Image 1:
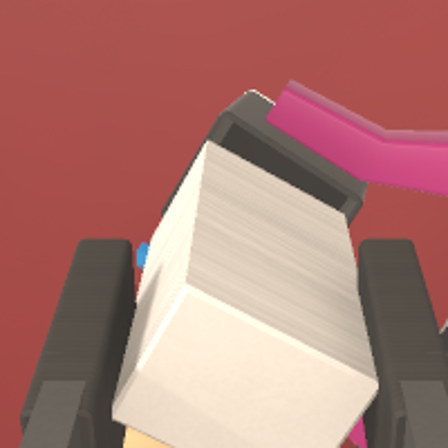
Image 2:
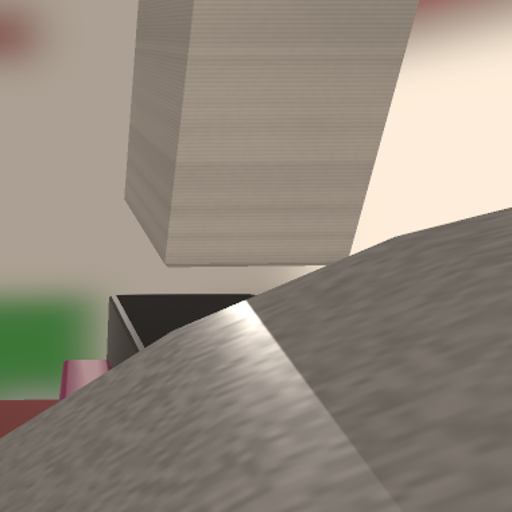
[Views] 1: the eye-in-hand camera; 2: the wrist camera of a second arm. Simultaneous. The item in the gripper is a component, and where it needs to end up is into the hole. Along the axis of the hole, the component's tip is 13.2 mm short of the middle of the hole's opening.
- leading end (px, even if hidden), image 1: (247,225)
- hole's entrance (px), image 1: (259,208)
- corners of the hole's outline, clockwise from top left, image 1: (225,116), (357,202), (292,297), (165,215)
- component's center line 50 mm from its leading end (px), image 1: (245,349)
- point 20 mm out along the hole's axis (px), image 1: (242,235)
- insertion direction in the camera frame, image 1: [0.16, -0.32, 0.94]
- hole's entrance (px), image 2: (209,320)
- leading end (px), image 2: (217,230)
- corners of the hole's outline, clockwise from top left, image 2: (115,294), (251,294), (343,356), (149,356)
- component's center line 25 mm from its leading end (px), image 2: (248,29)
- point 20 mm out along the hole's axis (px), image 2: (223,180)
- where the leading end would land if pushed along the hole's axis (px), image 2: (209,319)
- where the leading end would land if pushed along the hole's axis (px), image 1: (258,208)

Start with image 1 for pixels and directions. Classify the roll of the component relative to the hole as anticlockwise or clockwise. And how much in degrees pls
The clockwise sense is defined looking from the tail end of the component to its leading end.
anticlockwise, 2°

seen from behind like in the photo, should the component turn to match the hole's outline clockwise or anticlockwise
clockwise

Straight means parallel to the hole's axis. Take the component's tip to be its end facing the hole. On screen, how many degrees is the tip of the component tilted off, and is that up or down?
6°, up

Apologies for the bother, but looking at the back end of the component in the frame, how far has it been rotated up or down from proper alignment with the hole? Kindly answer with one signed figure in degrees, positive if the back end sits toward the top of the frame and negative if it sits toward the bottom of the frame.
-6°

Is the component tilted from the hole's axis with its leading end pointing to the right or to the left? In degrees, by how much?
left, 9°

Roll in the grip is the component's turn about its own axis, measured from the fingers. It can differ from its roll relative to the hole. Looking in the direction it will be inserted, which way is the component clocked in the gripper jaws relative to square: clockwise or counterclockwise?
Clockwise
